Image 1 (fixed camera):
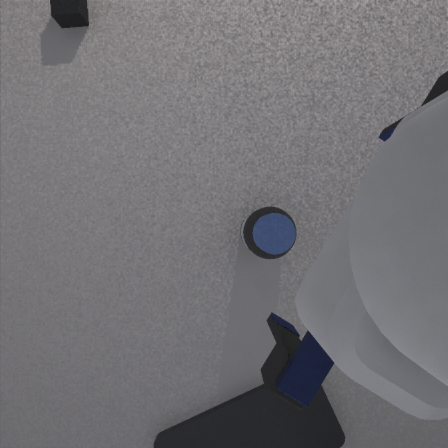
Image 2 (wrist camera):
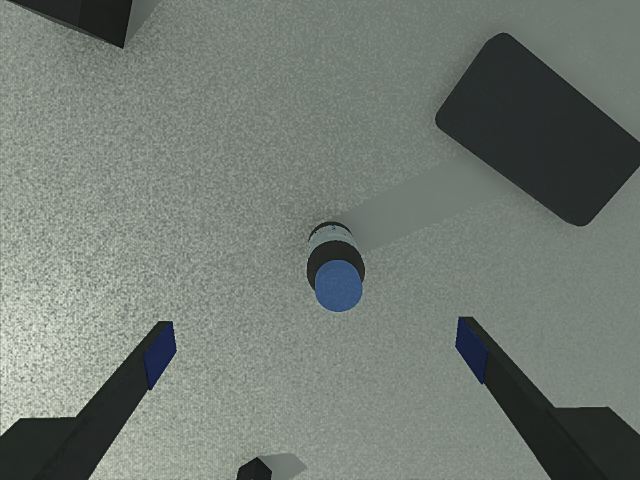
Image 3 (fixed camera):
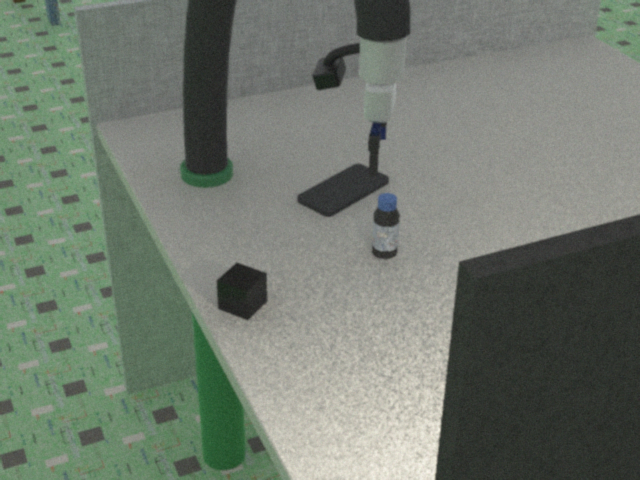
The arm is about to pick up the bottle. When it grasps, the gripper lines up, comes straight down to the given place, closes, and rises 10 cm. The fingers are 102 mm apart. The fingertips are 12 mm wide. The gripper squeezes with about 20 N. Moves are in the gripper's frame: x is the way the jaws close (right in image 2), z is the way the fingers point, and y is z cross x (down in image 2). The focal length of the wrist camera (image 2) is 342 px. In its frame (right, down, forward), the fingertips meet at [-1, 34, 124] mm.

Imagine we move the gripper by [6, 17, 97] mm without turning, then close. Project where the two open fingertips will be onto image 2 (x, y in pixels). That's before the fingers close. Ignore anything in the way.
[246, 277] and [403, 275]

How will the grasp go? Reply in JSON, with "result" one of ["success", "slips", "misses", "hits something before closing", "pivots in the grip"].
{"result": "success"}

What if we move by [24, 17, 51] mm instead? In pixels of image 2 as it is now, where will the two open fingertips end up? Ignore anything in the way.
[263, 311] and [459, 308]

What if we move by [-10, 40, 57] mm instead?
[205, 344] and [390, 340]

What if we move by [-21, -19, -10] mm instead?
[87, 302] and [408, 297]

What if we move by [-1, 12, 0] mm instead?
[175, 364] and [449, 359]

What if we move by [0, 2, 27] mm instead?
[198, 307] and [431, 303]

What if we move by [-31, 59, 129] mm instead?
[210, 312] and [342, 310]

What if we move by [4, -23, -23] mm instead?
[147, 306] and [511, 301]

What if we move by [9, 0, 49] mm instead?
[231, 282] and [435, 279]
